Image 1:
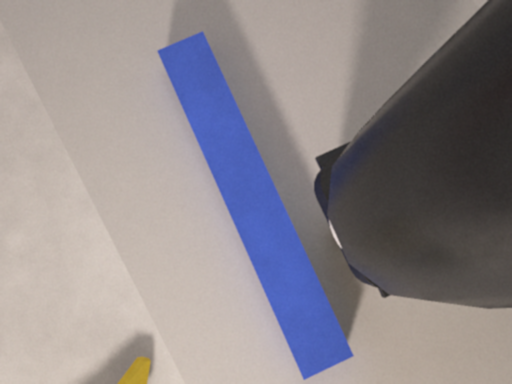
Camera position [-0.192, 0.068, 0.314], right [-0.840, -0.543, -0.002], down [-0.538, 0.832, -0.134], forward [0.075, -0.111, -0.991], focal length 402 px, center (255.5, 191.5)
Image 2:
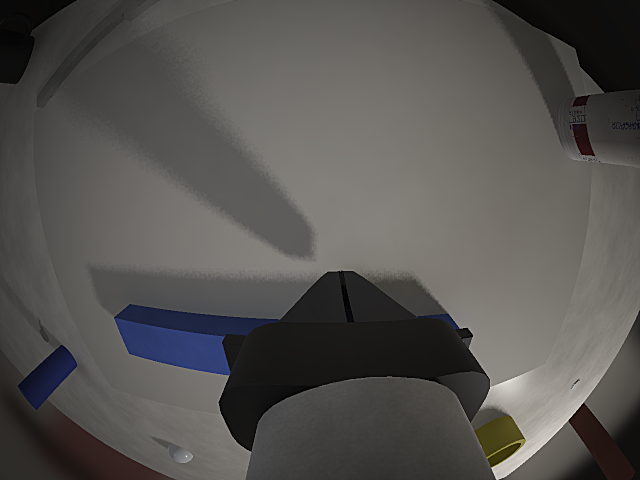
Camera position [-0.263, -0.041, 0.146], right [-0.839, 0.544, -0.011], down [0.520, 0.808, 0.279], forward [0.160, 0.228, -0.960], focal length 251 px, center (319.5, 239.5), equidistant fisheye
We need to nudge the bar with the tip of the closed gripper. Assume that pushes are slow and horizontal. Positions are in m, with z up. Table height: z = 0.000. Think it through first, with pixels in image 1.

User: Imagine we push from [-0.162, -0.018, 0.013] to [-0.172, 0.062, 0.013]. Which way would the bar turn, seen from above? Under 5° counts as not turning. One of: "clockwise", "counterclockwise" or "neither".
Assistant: Center of mass: [250, 197]
Path: [284, 130] to [238, 224]
Looking along the push, its line passes 0.001 m left of the center of mass.
That leaves almost no lever to turn it.
Answer: neither
